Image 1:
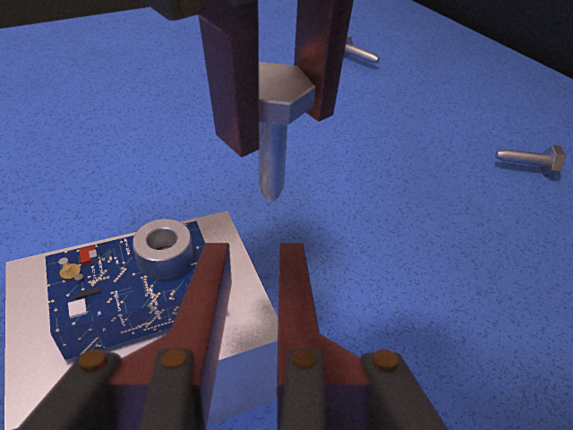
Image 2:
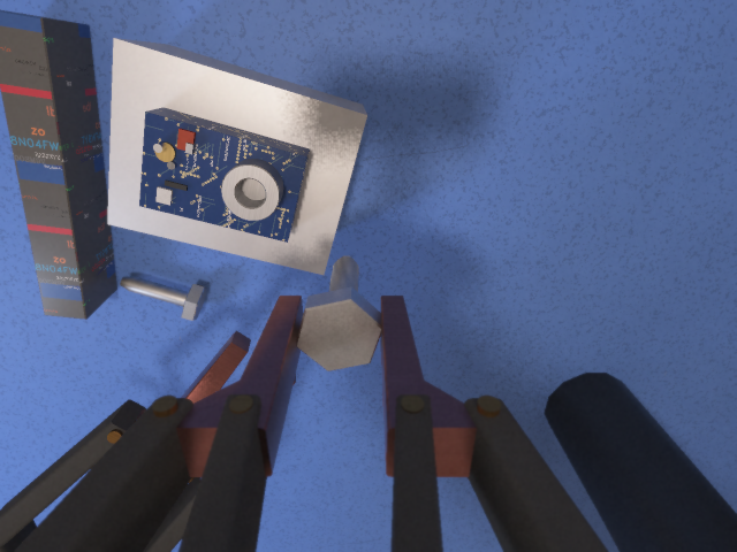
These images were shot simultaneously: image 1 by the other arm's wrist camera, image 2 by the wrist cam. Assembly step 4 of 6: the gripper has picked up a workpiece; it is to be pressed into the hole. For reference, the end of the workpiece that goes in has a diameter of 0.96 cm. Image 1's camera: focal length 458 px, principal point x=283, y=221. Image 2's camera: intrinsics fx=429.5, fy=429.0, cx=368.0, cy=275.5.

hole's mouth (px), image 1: x=161, y=238
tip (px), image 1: x=271, y=195
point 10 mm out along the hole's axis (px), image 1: x=158, y=220
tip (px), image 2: x=346, y=262
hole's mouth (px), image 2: x=250, y=193
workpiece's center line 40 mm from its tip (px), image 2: x=340, y=322
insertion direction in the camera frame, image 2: [-0.05, -0.44, 0.90]
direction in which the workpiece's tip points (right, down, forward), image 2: [0.00, -0.46, 0.89]
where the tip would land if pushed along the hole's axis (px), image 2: x=346, y=243
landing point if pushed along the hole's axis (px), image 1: x=269, y=231
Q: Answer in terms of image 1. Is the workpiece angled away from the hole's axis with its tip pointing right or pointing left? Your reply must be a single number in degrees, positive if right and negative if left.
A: 2
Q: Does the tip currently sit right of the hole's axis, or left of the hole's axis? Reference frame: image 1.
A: right
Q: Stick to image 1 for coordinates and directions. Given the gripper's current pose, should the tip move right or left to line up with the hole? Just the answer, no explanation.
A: left
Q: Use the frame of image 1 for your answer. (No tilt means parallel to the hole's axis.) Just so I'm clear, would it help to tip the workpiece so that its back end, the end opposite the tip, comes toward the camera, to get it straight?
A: No
